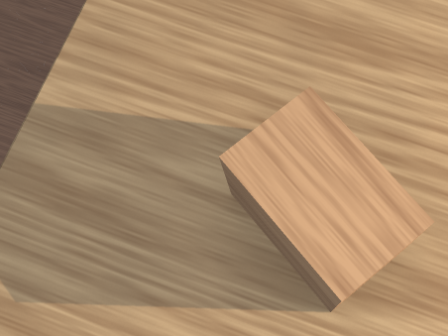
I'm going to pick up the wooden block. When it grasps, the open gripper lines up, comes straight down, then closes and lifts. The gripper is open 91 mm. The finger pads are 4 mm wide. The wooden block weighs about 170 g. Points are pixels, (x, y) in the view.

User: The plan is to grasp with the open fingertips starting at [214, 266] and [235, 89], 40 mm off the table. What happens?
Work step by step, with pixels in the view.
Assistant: Way in: clear.
The fingers overlap it by 24 mm from their tips.
They meet a corner or a slope.
That's too steep for friction to hold.
Answer: It slips out as the fingers close.
